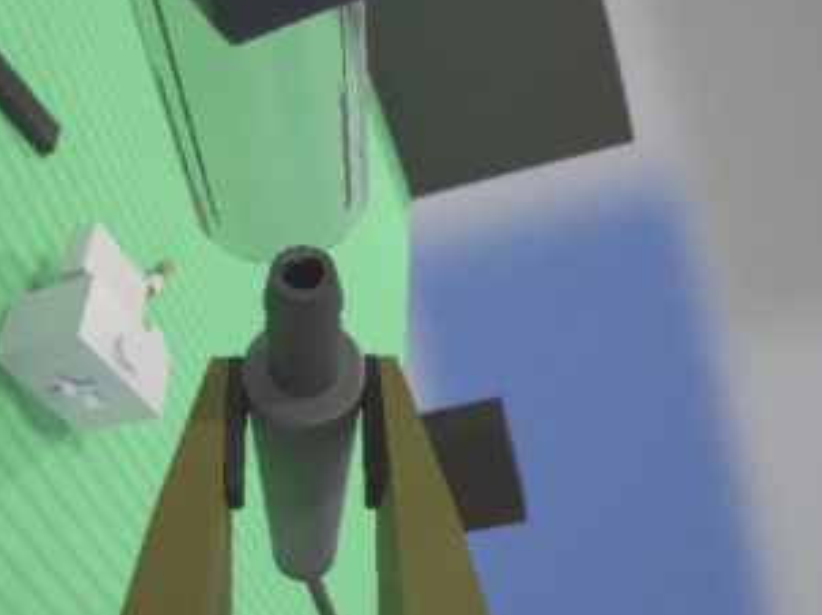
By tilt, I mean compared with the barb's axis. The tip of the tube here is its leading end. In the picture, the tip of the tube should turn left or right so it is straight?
left

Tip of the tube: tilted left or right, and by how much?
Right by 4°

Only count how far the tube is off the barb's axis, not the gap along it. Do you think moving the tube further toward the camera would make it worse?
Yes

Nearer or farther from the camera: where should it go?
farther

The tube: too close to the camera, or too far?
Too close

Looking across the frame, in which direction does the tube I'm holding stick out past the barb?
To the left.

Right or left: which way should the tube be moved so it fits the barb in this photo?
right

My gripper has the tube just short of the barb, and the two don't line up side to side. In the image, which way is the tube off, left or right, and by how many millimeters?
Left, 2 mm
